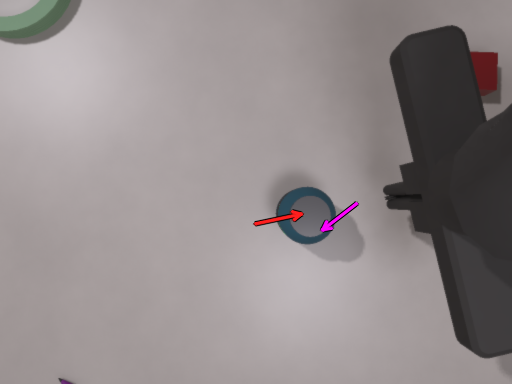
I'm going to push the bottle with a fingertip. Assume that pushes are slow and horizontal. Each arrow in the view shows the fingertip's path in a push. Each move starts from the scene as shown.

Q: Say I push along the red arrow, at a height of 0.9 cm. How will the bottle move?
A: It slides along, and stays upright.

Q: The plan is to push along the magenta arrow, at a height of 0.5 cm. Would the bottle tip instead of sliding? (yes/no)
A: no
